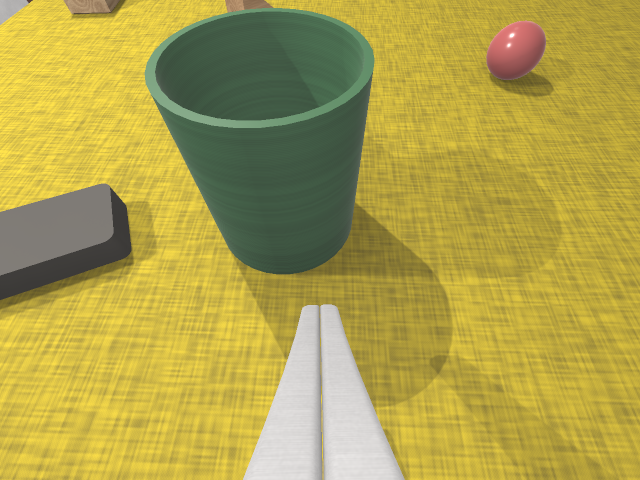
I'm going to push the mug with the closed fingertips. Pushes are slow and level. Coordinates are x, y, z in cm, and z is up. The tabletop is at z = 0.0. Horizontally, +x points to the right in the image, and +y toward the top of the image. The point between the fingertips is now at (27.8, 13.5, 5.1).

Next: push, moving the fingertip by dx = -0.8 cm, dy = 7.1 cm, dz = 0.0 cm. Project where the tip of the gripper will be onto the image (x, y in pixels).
(303, 166)

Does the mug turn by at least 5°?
Yes

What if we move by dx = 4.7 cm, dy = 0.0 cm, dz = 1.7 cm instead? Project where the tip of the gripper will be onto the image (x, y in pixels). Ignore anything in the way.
(475, 290)

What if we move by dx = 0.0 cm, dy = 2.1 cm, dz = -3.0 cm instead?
(320, 287)
